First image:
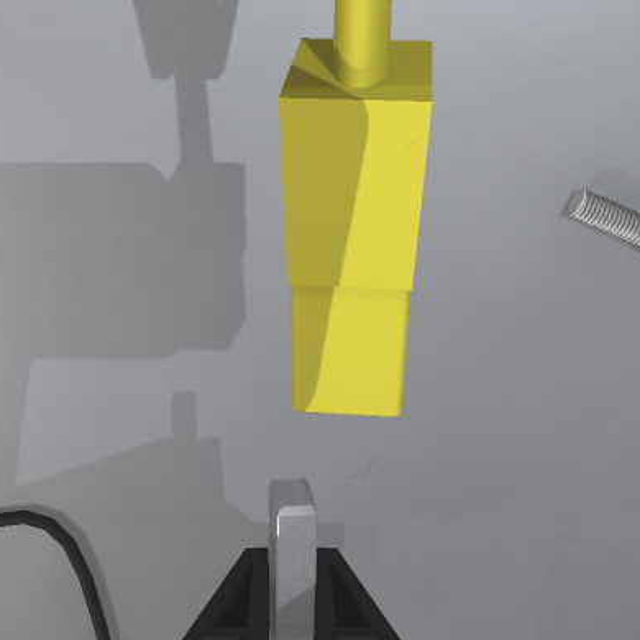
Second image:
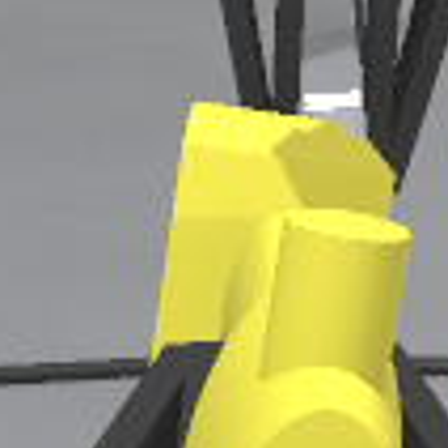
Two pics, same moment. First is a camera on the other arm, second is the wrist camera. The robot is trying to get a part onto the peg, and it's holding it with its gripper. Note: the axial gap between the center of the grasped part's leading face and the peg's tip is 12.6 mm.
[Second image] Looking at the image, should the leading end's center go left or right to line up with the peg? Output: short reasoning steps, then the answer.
Leading end at (254, 210), peg at (336, 146)
Gap along the axis ≈ 12.6 mm
Pushed straight on, it lands at (256, 149)
Its miss has a component of 79.5 px left
Scale that way ≈ 14.5 px/mm
Offset = 79.5 / 14.5 = 5.5 mm
So: Right
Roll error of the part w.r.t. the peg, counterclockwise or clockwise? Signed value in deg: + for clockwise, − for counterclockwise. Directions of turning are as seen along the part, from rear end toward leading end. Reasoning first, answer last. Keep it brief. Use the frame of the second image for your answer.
Across its leading end, its midline runs from (176, 199) to (333, 222)
Matched to the peg, that would run from (175, 218) to (333, 203)
So it's rolled about 14° clockwise
So: 14
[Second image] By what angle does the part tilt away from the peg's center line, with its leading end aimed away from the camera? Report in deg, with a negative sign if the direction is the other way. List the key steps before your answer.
If it were straight, the part would be seen about 19° from end-on
It's seen about 11° from end-on
Its rear end leans 19 - 11 = 8° towards the camera, so its leading end points away from the camera
So: 8
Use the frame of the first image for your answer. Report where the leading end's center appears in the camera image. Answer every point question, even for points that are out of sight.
(350, 379)
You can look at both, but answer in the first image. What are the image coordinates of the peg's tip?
(292, 492)
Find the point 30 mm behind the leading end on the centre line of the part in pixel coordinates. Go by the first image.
(361, 56)
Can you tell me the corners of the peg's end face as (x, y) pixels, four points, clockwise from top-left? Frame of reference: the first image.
(272, 478), (305, 477), (314, 506), (279, 508)
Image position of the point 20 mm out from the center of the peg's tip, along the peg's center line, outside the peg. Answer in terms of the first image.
(296, 308)
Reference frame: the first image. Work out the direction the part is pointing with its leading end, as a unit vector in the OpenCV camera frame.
[0.01, 0.78, 0.63]
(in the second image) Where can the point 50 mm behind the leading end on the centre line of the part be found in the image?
(276, 416)
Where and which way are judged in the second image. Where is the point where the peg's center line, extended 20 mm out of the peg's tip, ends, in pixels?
(342, 246)
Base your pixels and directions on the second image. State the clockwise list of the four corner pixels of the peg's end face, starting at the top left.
(306, 105), (357, 100), (365, 186), (314, 191)
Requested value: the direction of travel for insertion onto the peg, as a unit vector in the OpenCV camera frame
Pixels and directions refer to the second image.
[-0.02, -0.33, 0.94]
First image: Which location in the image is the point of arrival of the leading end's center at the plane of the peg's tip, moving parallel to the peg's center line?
(345, 490)
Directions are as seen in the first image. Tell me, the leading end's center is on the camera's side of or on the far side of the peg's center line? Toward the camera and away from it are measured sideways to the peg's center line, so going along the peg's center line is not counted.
Far side
